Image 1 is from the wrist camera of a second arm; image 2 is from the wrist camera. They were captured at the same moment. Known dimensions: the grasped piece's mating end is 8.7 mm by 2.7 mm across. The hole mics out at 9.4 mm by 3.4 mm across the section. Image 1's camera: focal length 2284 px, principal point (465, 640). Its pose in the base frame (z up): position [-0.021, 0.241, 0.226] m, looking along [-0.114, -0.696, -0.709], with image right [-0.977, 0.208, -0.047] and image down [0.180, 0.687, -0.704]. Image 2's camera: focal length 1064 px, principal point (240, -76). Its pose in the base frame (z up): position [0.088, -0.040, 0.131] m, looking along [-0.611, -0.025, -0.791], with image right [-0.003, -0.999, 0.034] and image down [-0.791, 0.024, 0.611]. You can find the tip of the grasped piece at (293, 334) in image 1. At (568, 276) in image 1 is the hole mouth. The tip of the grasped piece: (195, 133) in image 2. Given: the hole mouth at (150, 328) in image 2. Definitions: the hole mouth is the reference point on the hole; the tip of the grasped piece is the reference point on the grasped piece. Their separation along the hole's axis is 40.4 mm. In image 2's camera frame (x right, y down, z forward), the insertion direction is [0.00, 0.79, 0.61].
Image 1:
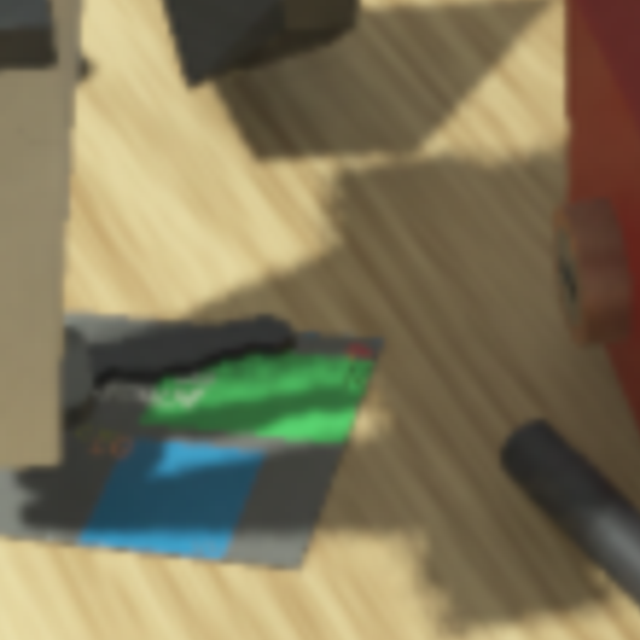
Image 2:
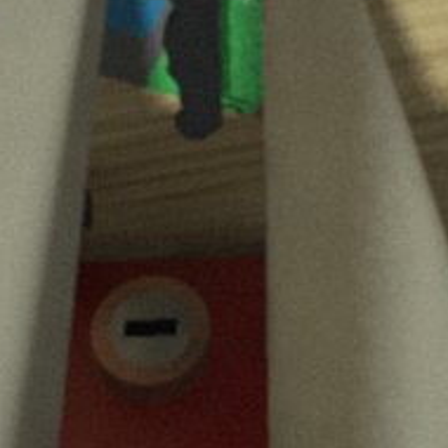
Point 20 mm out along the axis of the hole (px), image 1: (435, 299)
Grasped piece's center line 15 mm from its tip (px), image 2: (192, 67)
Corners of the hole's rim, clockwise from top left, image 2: (124, 320), (177, 318), (177, 336), (123, 337)
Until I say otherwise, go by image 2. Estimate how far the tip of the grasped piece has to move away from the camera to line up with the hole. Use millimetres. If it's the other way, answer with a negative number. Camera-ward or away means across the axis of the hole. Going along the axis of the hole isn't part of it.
-8.5
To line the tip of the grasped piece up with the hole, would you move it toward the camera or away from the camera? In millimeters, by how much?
Toward, 8.5 mm
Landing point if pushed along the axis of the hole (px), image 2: (202, 281)
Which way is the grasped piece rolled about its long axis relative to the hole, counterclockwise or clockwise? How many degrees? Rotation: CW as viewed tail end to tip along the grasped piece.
Clockwise, 2.0 degrees
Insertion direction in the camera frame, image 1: [0.98, -0.18, 0.11]
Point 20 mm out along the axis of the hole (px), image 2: (144, 260)
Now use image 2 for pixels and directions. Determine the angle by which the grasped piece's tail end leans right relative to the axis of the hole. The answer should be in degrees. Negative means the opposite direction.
-0.2
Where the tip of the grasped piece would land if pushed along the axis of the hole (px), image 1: (554, 291)
